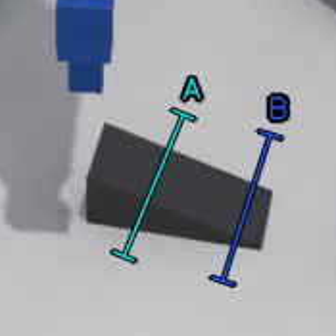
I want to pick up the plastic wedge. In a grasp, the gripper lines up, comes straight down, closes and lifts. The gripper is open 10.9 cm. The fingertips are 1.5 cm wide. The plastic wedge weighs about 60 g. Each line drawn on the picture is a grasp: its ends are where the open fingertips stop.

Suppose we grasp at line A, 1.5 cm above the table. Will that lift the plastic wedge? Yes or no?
Yes
